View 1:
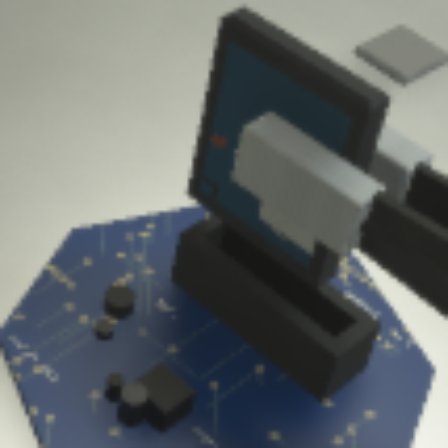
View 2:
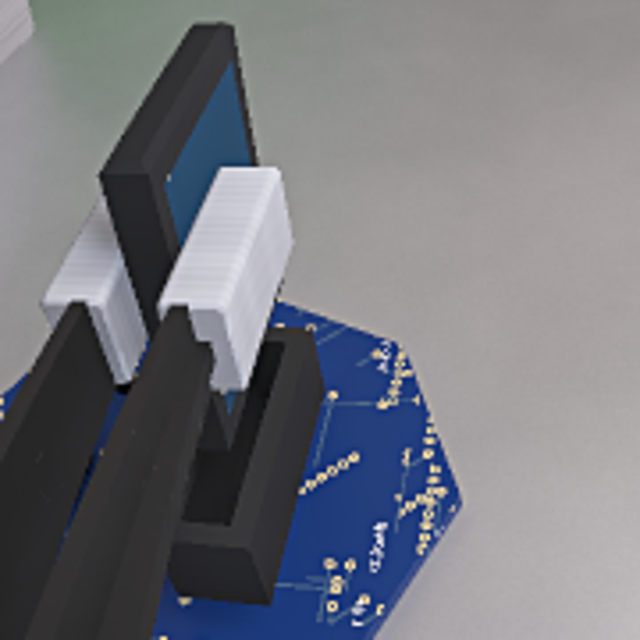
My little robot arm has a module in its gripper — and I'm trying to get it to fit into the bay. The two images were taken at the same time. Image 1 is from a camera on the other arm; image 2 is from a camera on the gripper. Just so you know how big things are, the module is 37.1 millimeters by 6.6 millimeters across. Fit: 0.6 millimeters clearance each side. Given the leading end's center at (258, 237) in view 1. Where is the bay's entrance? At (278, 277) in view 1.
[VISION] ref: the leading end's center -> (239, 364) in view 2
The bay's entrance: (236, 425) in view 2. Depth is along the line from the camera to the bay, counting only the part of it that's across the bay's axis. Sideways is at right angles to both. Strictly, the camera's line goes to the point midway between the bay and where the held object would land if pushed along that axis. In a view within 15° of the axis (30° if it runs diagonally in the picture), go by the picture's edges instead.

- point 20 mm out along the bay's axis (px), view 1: (296, 210)
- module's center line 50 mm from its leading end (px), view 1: (304, 52)
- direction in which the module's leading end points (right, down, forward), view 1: [-0.12, 0.76, 0.64]
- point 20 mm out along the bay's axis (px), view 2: (208, 332)
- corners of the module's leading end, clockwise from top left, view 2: (251, 291), (275, 291), (226, 449), (198, 447)
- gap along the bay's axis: 6.3 mm
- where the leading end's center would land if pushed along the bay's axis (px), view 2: (246, 392)
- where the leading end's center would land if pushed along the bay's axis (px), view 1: (253, 258)

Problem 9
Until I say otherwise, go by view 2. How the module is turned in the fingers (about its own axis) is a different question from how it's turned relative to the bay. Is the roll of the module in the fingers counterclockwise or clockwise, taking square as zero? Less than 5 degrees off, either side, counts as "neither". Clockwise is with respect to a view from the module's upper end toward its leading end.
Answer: neither

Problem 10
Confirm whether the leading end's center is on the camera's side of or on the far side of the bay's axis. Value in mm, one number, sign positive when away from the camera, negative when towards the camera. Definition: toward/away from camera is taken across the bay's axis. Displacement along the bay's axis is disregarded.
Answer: 6.5

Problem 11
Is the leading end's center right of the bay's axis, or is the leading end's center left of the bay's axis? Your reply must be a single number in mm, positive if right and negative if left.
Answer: 3.2

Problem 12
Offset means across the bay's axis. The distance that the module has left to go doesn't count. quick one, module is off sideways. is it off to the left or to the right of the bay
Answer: to the right
